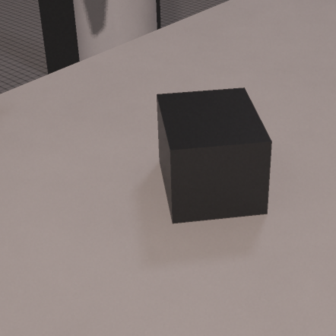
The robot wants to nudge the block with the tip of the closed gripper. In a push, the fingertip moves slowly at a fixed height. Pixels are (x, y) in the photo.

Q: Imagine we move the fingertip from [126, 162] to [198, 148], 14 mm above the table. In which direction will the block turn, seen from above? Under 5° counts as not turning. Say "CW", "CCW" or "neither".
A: CW
